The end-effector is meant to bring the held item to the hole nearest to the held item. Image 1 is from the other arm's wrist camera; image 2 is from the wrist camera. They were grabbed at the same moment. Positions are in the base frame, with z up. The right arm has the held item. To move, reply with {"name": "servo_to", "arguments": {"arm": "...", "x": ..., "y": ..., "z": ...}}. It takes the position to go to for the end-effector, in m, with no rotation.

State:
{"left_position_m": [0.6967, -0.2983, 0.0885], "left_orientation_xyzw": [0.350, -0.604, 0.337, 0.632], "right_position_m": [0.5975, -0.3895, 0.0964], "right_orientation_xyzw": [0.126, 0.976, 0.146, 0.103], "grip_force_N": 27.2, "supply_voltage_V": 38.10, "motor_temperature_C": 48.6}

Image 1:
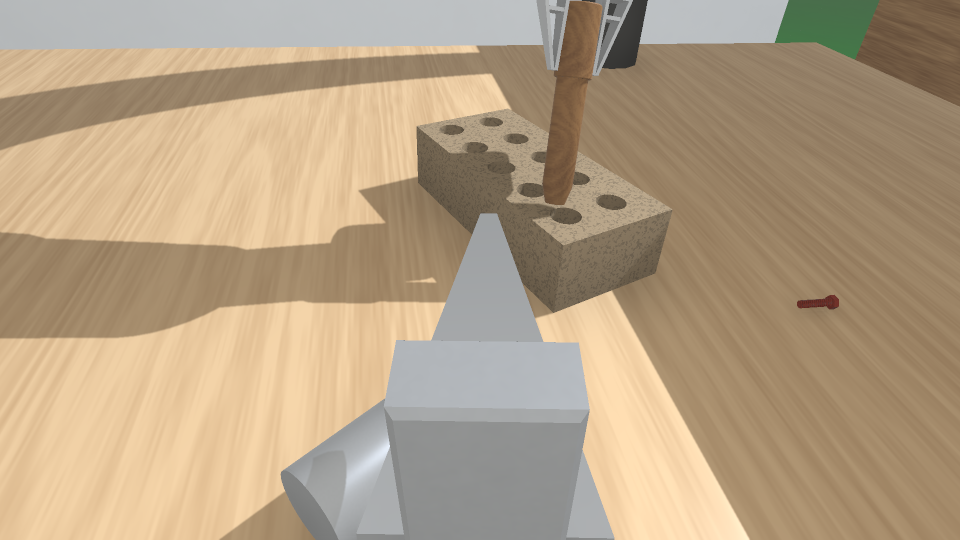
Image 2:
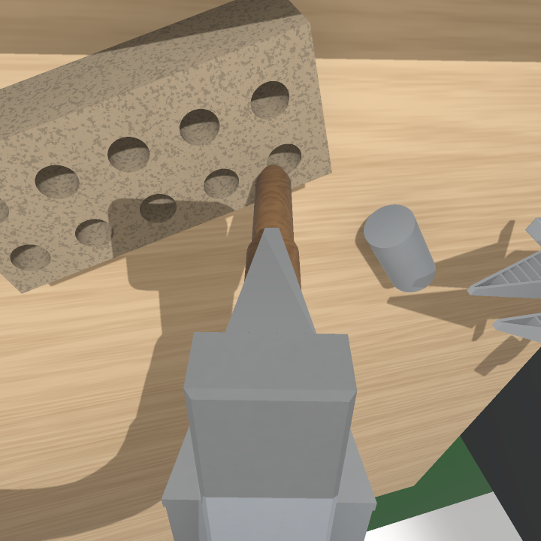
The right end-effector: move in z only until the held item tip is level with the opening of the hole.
{"name": "servo_to", "arguments": {"arm": "right", "x": 0.5975, "y": -0.3895, "z": 0.0925}}

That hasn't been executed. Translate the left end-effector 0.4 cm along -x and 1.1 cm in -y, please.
{"name": "servo_to", "arguments": {"arm": "left", "x": 0.6927, "y": -0.3093, "z": 0.0885}}
